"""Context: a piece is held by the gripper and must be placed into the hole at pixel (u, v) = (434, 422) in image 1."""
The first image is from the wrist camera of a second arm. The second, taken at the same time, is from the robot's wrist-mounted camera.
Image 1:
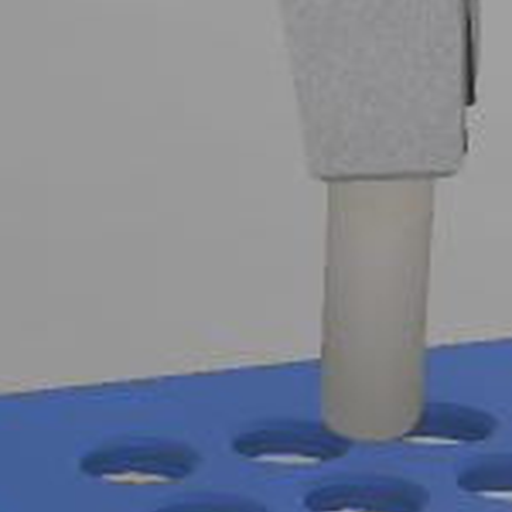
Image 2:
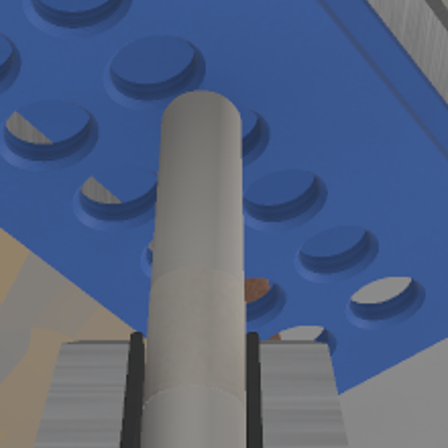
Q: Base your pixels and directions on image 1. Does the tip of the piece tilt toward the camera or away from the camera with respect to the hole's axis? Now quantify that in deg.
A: Away, 9°
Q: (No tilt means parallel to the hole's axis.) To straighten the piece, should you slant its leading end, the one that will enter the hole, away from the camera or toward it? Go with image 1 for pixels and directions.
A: toward
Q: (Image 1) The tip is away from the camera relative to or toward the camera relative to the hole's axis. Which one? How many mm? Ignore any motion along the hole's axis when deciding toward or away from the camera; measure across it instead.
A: Toward, 2.6 mm
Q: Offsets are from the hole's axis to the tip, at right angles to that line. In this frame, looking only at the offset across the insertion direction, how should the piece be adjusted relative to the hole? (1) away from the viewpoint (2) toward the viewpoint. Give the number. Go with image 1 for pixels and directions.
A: 1
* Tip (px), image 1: [369, 418]
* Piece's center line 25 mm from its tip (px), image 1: [381, 197]
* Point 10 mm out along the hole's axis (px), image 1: [440, 330]
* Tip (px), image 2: [201, 115]
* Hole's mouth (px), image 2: [222, 141]
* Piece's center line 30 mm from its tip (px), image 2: [195, 349]
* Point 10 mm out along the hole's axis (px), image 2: [235, 206]
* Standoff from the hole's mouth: 0.9 mm
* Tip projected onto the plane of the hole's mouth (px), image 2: [200, 109]
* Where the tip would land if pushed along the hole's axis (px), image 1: [368, 426]
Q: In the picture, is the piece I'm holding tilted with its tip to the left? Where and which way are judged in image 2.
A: No
